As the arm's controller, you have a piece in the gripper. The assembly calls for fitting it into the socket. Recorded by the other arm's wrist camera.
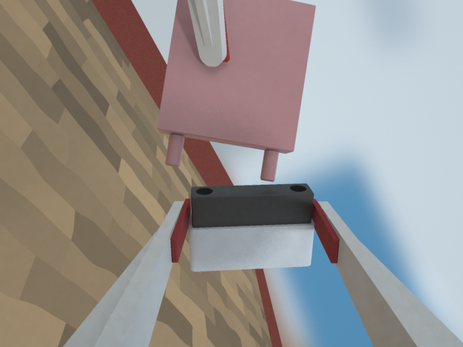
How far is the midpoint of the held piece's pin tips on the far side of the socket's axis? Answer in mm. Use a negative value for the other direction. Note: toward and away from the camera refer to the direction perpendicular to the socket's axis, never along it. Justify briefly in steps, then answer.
Leading end at (220, 173), socket at (251, 189)
Gap along the axis ≈ 7.3 mm
Pushed straight in, it lands at (220, 189)
Its miss has a component of 0.3 px towards the camera
Scale that way ≈ 0.98 px/mm
Offset = 0.3 / 0.98 = 0.3 mm
So: -0.3
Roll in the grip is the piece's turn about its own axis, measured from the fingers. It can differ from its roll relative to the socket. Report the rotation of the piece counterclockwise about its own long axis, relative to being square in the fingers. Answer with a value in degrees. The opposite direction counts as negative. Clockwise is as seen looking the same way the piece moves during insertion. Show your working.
Across its leading end, its midline runs from (165, 164) to (274, 182)
Square in the fingers, that would run from (172, 166) to (273, 181)
So it's rolled about 27° counterclockwise
So: 27
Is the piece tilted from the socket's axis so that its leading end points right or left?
Left
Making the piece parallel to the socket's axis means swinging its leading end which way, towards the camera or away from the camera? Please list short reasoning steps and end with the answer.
If it were straight, the piece would be seen about 68° from end-on
It's seen about 91° from end-on
Its back end leans 91 - 68 = 23° away from the camera, so its leading end points towards the camera
So: Away
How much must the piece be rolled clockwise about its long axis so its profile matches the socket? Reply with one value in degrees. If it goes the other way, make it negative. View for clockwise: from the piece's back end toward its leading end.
-1
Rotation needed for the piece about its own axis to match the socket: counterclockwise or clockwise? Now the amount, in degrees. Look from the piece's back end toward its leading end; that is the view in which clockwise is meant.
Counterclockwise, 1 degree
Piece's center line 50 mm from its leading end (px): (239, 54)
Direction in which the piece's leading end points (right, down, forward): [-0.15, 0.99, -0.02]
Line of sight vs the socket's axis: 66 degrees
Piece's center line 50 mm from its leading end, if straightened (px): (219, 44)
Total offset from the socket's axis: 13.1 mm
